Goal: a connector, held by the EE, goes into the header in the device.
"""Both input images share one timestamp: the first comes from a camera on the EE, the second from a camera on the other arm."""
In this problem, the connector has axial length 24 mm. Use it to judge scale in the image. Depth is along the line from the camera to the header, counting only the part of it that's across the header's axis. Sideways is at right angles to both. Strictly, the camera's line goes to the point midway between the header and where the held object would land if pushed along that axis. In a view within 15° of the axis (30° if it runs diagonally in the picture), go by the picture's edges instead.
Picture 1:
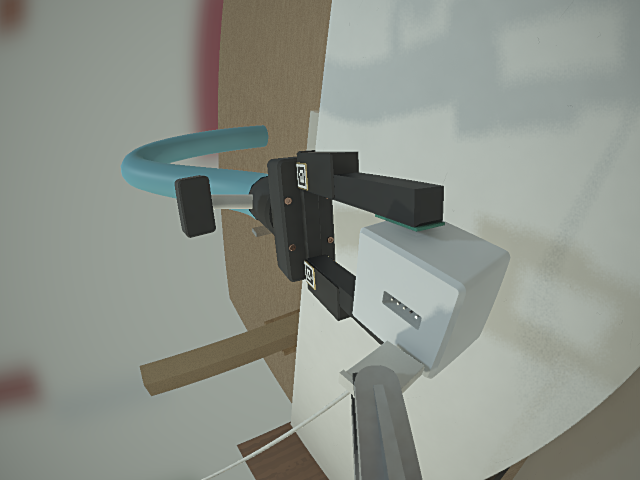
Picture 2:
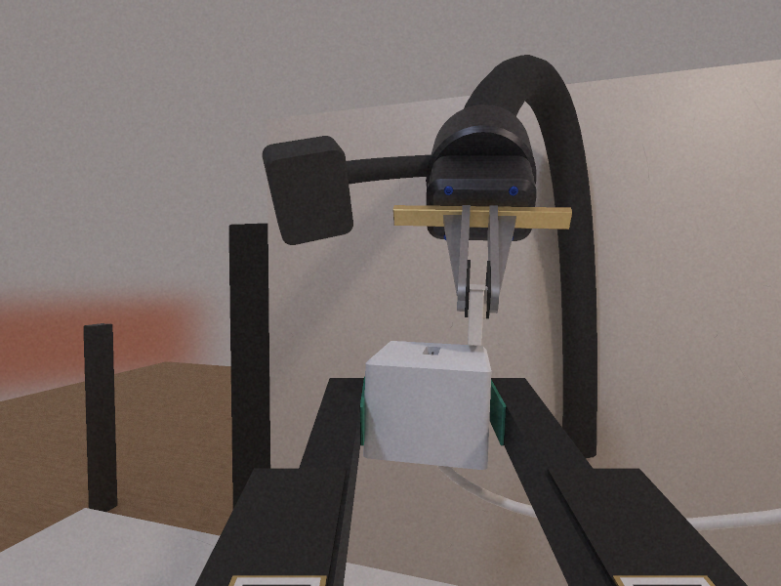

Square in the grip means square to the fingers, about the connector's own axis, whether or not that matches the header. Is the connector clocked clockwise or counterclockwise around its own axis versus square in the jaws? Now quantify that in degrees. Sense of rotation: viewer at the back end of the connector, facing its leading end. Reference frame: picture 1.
0°
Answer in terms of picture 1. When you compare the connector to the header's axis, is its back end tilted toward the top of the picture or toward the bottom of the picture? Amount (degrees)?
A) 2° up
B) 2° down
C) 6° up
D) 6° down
D
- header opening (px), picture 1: (400, 309)
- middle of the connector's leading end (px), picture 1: (404, 357)
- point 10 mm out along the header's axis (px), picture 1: (380, 321)
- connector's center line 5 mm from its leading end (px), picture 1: (396, 364)
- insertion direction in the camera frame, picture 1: [0.83, -0.25, 0.49]
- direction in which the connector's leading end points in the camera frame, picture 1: [0.77, -0.30, 0.57]
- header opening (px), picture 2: (431, 350)
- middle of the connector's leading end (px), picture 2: (474, 344)
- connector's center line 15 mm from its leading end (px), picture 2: (475, 307)
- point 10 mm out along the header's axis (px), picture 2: (432, 325)
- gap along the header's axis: 2.0 mm
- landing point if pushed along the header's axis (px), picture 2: (473, 349)
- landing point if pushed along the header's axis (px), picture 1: (408, 354)
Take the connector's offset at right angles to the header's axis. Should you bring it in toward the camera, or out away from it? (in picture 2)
In toward the camera
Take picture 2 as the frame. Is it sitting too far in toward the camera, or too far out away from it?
Too far out away from it
